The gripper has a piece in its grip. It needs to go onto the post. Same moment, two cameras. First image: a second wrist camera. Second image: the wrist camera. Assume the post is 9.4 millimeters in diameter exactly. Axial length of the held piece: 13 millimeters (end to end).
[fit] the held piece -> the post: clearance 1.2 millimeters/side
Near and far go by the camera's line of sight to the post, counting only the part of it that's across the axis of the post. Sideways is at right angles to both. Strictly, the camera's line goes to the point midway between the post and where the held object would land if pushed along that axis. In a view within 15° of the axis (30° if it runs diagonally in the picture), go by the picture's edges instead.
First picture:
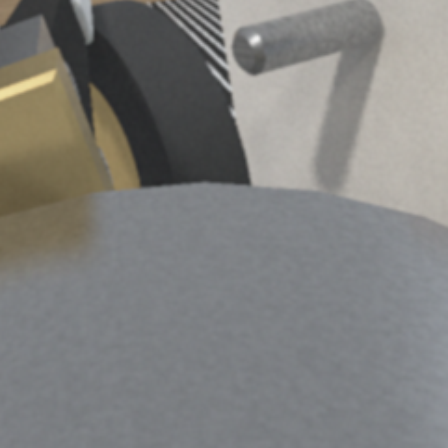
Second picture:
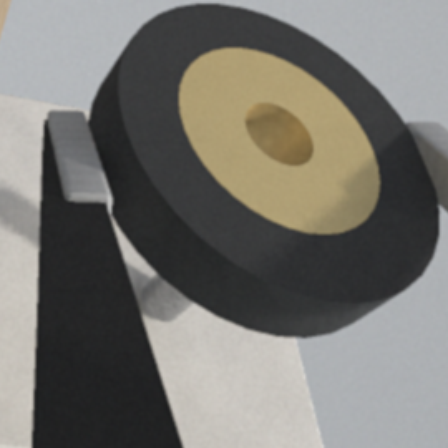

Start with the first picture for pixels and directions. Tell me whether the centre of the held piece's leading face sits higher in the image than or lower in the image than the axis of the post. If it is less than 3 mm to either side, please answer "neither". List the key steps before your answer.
Leading end at (154, 153), post at (243, 52)
Gap along the axis ≈ 23.6 mm
Pushed straight on, it lands at (262, 119)
Its miss has a component of 69.9 px toward the bottom of the picture
Scale that way ≈ 5.55 px/mm
Offset = 69.9 / 5.55 = 12.6 mm
Final answer: Lower
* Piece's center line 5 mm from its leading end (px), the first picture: (130, 160)
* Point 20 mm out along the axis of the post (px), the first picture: (152, 76)
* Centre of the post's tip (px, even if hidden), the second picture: (229, 236)
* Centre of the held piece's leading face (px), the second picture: (236, 176)
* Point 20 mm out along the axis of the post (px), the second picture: (285, 184)
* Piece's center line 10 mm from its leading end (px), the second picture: (268, 144)
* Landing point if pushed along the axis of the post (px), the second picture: (173, 240)
